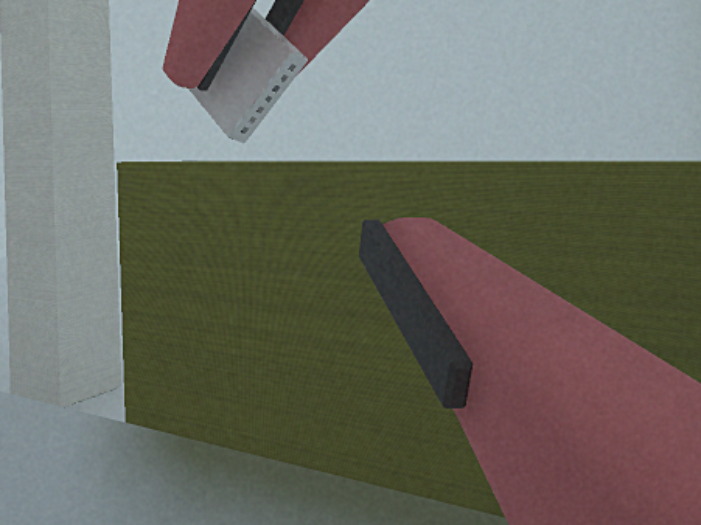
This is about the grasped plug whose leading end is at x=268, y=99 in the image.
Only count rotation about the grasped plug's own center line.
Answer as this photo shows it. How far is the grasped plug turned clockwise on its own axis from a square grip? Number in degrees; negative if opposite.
13
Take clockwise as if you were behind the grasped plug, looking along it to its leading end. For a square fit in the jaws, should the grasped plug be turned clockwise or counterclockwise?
Clockwise
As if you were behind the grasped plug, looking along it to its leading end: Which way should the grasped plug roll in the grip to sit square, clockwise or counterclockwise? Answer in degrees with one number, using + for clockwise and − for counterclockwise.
13
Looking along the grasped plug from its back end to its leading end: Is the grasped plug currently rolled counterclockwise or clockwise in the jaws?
Counterclockwise
